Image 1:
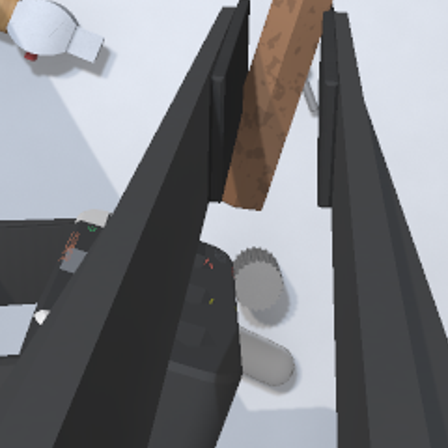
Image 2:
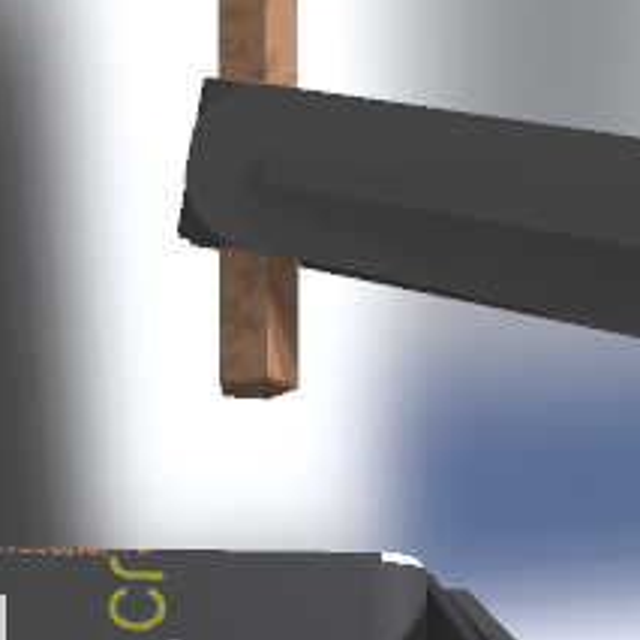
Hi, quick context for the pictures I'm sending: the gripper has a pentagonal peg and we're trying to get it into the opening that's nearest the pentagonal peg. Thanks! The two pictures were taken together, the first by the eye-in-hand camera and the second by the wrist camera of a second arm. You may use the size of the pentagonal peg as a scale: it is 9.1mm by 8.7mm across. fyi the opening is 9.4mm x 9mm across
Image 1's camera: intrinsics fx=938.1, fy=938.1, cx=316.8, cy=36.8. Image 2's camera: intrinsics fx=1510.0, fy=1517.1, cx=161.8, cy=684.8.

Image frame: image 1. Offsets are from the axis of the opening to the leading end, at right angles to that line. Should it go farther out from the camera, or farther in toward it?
Farther in toward the camera, 3 mm.
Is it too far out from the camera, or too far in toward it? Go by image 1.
Too far out from the camera, 3 mm.
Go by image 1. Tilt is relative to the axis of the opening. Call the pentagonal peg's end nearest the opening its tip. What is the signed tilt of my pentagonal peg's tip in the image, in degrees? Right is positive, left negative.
2°
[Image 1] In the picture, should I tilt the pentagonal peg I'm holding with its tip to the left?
Yes
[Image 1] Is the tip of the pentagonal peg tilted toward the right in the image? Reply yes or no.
yes
